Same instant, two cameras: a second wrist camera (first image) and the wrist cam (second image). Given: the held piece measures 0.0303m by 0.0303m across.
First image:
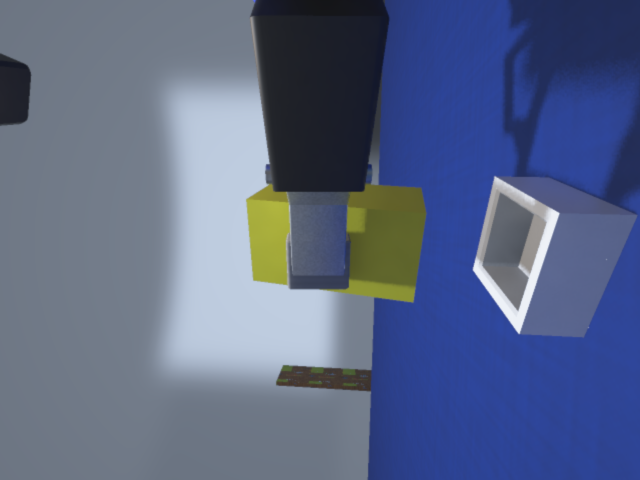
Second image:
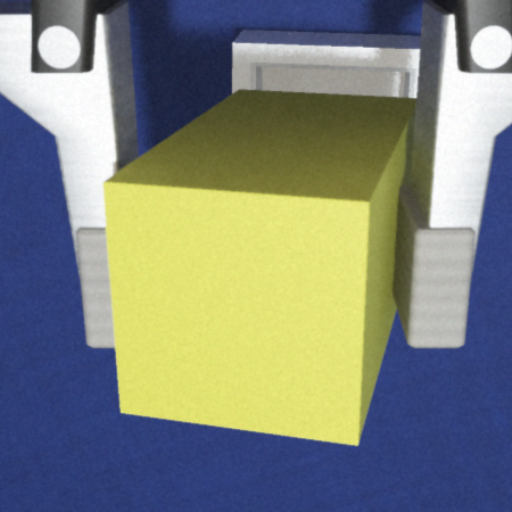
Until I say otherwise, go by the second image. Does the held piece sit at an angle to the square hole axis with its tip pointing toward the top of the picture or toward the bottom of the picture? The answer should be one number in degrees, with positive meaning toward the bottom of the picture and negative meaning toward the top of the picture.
0
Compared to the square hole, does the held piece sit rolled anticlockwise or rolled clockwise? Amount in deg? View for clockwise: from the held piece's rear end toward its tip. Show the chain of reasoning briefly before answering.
Across its tip, its midline runs from (240, 175) to (413, 187)
Matched to the square hole, that would run from (240, 173) to (412, 189)
So it's rolled about 1° anticlockwise
Final answer: anticlockwise, 1 deg
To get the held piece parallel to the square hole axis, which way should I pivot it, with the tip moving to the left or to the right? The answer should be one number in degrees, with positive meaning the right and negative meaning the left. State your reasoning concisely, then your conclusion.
Tip at (324, 181)
50 mm back along its center line: (246, 297)
If it were straight, that would be at (313, 303)
The difference has a component of 67.3 px to the left
At about 8.23 px/mm, that's 67.3 / 8.23 = 8.2 mm
Its rear end leans asin(8.2 / 50) = 9° that way, so its tip points to the right
Final answer: -9
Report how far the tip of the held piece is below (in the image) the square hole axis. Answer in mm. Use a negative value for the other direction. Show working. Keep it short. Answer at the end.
Tip at (324, 181), square hole at (329, 146)
Gap along the axis ≈ 29.8 mm
Pushed straight in, it lands at (328, 138)
Its miss has a component of 7.7 px toward the top of the picture
Scale that way ≈ 4.8 px/mm
Offset = 7.7 / 4.8 = 1.6 mm
Final answer: -1.6
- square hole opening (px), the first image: (505, 248)
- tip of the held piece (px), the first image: (417, 241)
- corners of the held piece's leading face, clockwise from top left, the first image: (421, 187), (426, 213), (413, 302), (411, 260)
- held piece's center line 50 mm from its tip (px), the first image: (280, 228)
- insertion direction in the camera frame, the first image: [1.00, 0.03, -0.07]
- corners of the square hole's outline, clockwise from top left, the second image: (255, 67), (410, 73), (398, 220), (253, 213)
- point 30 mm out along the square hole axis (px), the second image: (325, 190)
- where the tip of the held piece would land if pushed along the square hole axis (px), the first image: (506, 244)
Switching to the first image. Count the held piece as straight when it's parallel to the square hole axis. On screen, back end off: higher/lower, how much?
Higher, 4°
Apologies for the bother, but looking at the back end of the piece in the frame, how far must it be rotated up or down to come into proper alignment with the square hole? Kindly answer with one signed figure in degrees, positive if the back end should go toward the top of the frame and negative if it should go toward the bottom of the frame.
-4°
